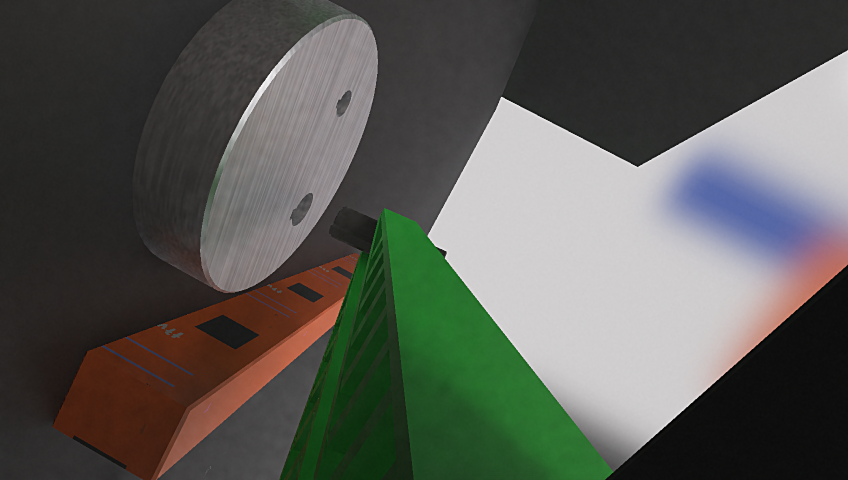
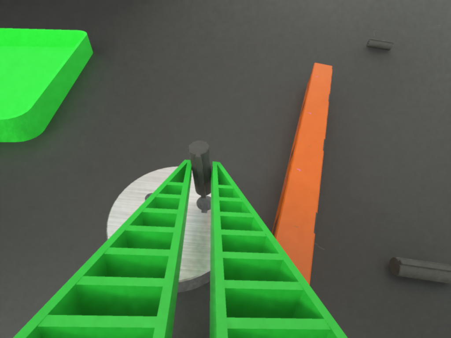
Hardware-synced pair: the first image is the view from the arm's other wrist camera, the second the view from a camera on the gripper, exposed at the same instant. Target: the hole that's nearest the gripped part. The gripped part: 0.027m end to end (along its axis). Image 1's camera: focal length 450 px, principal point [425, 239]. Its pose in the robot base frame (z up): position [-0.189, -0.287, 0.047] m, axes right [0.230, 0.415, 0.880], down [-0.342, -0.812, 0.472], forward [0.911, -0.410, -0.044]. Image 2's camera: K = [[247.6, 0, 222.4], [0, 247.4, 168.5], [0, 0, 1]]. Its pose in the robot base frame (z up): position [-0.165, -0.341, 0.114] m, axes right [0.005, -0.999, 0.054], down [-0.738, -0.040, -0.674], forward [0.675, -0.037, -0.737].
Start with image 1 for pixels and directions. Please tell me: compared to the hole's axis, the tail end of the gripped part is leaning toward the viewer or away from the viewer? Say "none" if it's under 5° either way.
none
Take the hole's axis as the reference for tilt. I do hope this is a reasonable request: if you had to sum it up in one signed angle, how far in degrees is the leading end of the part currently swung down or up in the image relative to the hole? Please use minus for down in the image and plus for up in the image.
-4°
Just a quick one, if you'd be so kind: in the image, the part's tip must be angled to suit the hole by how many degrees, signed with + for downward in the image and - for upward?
-4°
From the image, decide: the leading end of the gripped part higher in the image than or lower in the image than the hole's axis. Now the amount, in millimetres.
1.5 mm higher
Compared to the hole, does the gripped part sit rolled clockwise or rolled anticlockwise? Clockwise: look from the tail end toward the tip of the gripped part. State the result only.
anticlockwise
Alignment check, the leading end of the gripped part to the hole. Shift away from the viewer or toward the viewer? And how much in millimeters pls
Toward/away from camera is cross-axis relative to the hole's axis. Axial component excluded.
1.2 mm toward
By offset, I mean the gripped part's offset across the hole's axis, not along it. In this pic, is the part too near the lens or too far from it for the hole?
Too far
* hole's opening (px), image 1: [302, 209]
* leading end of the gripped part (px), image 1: [338, 221]
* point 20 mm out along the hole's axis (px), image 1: [376, 249]
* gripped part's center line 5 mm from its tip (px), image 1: [357, 230]
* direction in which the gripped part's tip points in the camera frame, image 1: [-0.91, -0.41, 0.07]
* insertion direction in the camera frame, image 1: [-0.88, -0.47, 0.04]
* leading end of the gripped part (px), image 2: [204, 189]
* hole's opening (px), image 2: [205, 203]
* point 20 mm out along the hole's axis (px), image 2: [205, 176]
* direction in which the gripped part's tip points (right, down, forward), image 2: [0.02, 0.68, 0.74]
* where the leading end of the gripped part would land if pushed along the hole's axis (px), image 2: [204, 199]
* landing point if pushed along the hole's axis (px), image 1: [307, 204]
